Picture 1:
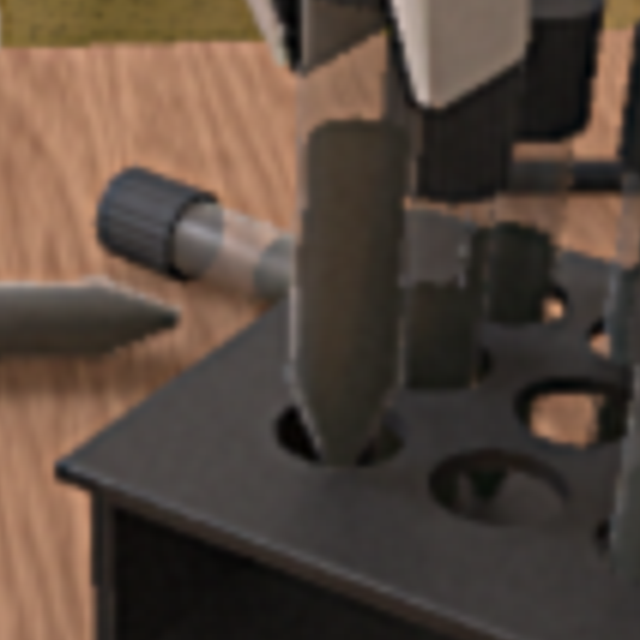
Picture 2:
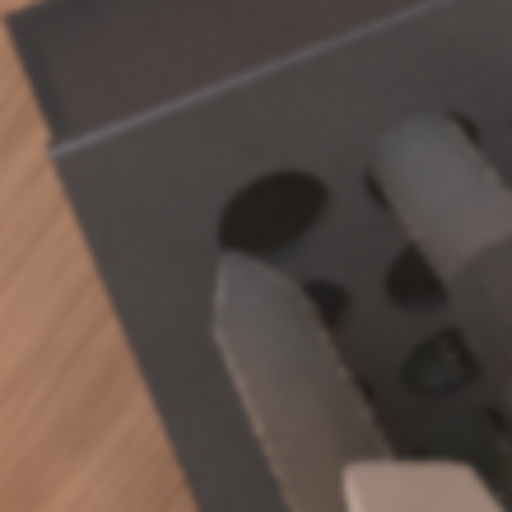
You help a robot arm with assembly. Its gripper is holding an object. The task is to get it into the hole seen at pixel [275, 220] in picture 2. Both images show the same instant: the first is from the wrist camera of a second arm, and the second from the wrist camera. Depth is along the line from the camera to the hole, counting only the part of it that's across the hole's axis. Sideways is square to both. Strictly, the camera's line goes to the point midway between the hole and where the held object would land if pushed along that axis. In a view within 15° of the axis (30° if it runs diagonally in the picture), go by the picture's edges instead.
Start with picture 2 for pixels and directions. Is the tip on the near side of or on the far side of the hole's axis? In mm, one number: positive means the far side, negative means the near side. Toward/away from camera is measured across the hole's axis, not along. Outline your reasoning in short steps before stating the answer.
Picture 2: tip at (233, 259), hole at (275, 220)
Picture 1: tip at (338, 465), hole at (341, 431)
Let g be the gap along the axis, d the offset away from picture 2's camera, and s the offset to the right in picture 2
s ≈ -6.9 mm
In picture 2 it looks 1.9 mm out along the axis: 0.69 g + 0.73 d + 0.02 s = 1.9
In picture 1 it looks -3.8 mm out along the axis: 0.85 g - 0.19 d + 0.49 s = -3.8
Solving: g = 0.1 mm, d = 2.7 mm
Final answer: +2.7
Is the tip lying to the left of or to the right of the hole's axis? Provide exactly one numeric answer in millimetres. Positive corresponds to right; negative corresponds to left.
-6.9
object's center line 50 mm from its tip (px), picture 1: (365, 13)
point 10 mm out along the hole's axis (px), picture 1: (346, 352)
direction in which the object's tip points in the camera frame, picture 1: [-0.02, 0.79, 0.62]
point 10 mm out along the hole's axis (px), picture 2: (302, 270)
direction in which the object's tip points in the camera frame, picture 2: [-0.22, -0.67, 0.71]
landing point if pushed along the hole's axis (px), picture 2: (232, 258)
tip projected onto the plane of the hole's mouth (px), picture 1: (338, 467)
